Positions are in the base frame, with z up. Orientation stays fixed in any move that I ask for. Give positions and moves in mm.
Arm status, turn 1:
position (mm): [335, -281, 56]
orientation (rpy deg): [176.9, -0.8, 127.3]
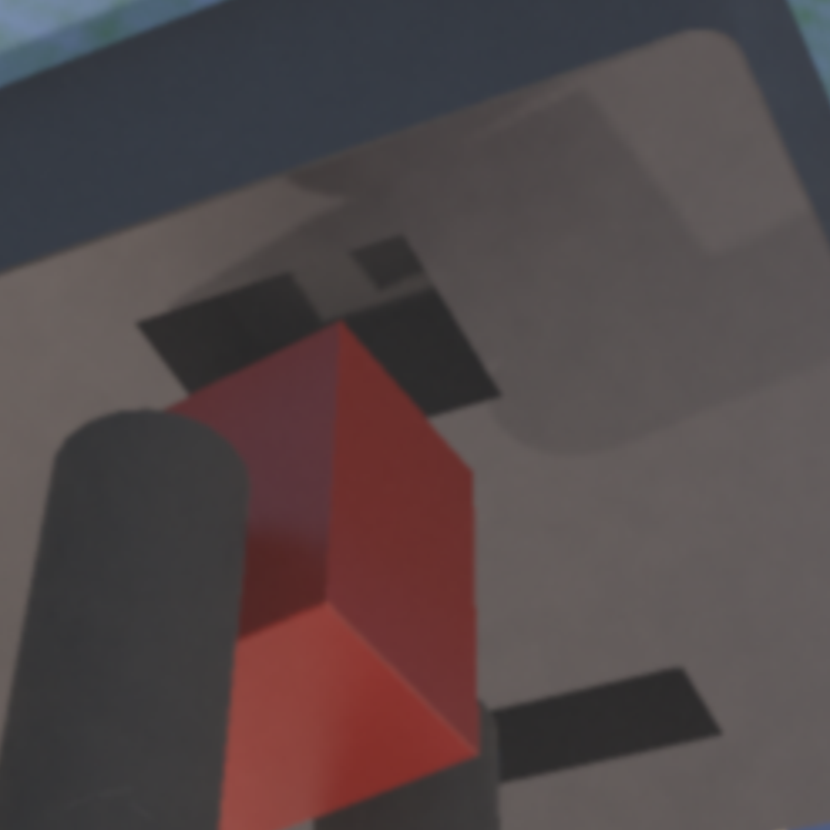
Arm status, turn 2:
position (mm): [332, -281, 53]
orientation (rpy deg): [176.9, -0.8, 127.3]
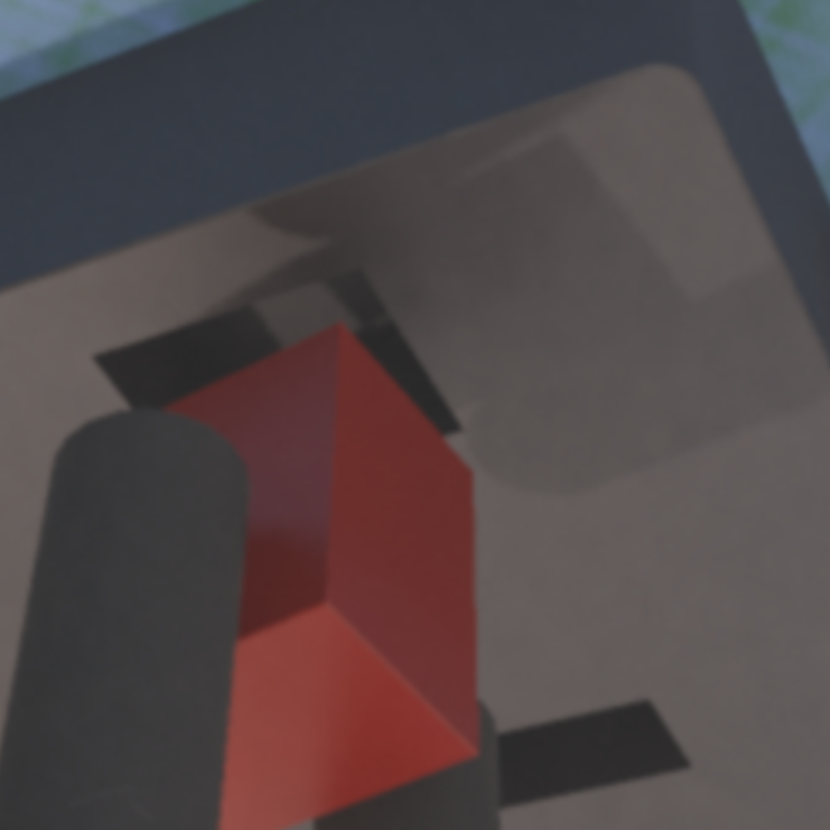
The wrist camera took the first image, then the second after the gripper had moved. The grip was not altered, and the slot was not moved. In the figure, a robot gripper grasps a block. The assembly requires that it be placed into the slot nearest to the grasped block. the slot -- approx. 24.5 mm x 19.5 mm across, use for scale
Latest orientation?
[176.9, -0.8, 127.3]
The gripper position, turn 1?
[335, -281, 56]
